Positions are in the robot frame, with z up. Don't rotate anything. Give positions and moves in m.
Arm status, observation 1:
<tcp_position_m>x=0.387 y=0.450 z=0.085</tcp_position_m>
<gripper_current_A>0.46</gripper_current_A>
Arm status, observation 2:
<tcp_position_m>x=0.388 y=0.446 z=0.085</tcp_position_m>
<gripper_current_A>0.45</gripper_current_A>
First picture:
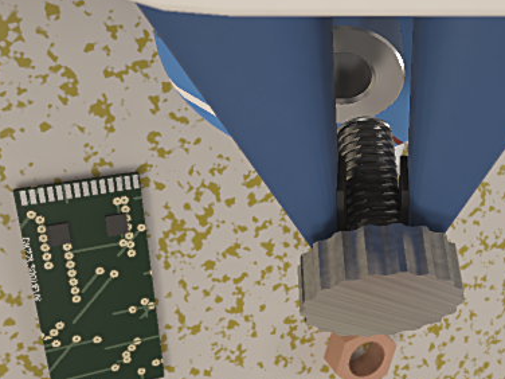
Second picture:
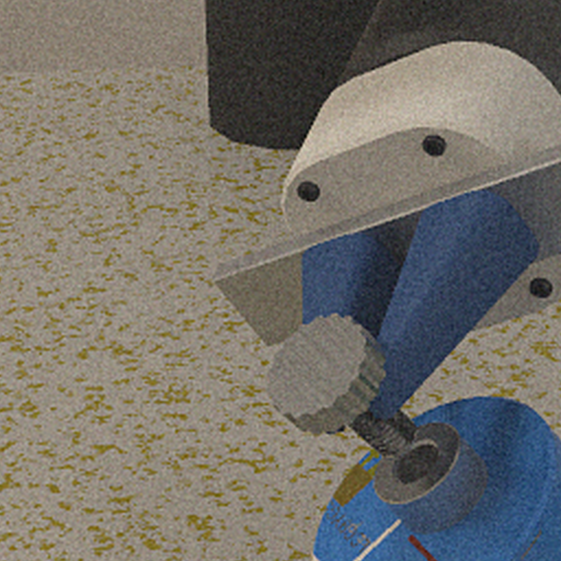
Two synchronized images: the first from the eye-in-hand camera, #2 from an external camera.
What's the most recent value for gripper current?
0.45 A
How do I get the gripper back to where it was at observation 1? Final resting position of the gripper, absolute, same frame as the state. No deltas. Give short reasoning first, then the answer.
Now at x=0.388 y=0.446 z=0.085
Move by x=-0.001 y=0.004 z=0.000
x: 0.388 - 0.001 = 0.387
y: 0.446 + 0.004 = 0.450
z: 0.085 + 0.000 = 0.085
Answer: x=0.387 y=0.450 z=0.085
